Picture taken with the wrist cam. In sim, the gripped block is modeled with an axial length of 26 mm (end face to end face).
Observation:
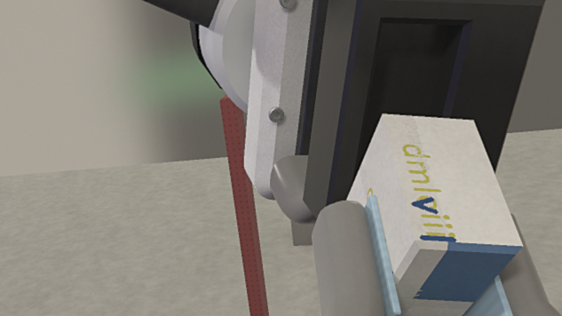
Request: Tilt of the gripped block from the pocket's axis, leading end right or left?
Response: Right

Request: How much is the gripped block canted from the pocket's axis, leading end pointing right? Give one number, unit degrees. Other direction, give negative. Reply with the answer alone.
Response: 8

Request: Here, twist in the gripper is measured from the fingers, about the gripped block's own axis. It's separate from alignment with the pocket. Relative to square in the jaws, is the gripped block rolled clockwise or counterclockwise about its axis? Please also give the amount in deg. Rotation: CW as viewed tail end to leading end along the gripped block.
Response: 0°

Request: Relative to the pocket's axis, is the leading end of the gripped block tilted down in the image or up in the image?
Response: Up

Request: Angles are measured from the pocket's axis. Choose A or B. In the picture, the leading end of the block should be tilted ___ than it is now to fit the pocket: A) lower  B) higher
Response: A

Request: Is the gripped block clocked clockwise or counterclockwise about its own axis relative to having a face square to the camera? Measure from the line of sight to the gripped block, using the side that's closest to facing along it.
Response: Clockwise

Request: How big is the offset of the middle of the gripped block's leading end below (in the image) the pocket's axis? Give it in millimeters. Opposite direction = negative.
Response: 8.4

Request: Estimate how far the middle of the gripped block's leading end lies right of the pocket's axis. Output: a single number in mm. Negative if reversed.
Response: -8.1

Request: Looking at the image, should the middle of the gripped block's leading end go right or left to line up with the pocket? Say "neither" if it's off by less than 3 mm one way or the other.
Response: Right

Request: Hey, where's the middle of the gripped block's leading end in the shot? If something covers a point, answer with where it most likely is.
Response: (395, 178)

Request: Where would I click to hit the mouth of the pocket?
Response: (409, 108)

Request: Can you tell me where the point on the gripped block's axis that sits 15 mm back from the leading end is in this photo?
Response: (412, 245)

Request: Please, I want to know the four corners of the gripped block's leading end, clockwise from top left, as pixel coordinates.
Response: (385, 114), (464, 120), (402, 228), (338, 224)

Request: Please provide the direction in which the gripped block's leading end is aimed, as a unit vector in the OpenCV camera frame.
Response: [0.01, -0.80, 0.59]

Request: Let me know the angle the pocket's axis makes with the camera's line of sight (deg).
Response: 30

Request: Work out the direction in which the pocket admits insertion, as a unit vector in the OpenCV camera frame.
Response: [-0.13, -0.46, 0.88]

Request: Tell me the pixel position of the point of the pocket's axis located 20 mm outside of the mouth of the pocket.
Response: (463, 138)

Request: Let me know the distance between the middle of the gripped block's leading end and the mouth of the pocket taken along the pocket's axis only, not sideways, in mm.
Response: 14.7

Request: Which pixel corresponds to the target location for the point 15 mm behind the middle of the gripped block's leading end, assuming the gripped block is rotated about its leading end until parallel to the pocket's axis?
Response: (436, 212)

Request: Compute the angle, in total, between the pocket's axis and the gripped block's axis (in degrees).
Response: 27
